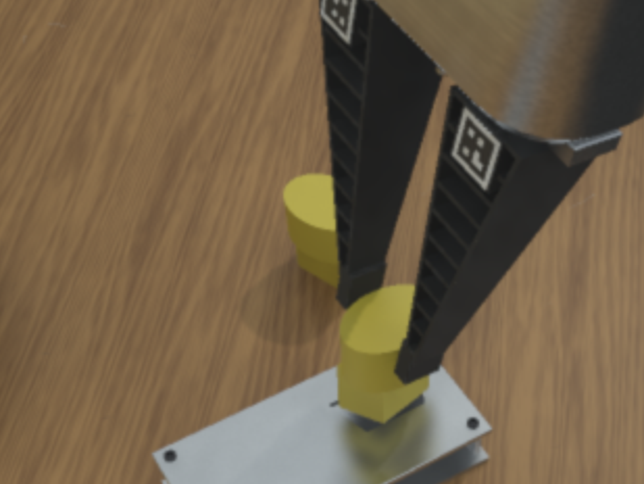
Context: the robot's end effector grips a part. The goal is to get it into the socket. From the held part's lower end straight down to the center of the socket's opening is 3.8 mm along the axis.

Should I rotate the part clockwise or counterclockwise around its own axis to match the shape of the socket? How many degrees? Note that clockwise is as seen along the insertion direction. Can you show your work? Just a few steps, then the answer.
Across its leading end, its midline runs from (373, 383) to (405, 406)
Matched to the socket, that would run from (378, 381) to (400, 409)
So it's rolled about 15° counterclockwise
Answer: Clockwise, 15°
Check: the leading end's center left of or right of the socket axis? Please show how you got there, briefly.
Leading end at (389, 395), socket at (384, 400)
Gap along the axis ≈ 3.8 mm
Pushed straight in, it lands at (389, 400)
Its miss has a component of 5.5 px right
Scale that way ≈ 2.55 px/mm
Offset = 5.5 / 2.55 = 2.2 mm
Answer: Right
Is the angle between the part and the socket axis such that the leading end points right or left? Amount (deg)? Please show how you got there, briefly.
Leading end at (389, 395)
30 mm back along its center line: (389, 339)
If it were straight, that would be at (388, 346)
The difference has a component of 1.7 px right
At about 2.73 px/mm, that's 1.7 / 2.73 = 0.6 mm
Its rear end leans asin(0.6 / 30) = 1° that way, so its leading end points left
Answer: Left, 1°
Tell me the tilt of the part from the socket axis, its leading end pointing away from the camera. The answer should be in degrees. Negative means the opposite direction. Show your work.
Leading end at (389, 395)
30 mm back along its center line: (389, 339)
If it were straight, that would be at (388, 346)
The difference has a component of 7.3 px farther from the camera
At about 2.12 px/mm, that's 7.3 / 2.12 = 3.4 mm
Its rear end leans asin(3.4 / 30) = 7° that way, so its leading end points closer to the camera
Answer: -7
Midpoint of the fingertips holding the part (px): (386, 333)
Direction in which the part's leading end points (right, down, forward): [-0.01, 0.65, 0.76]
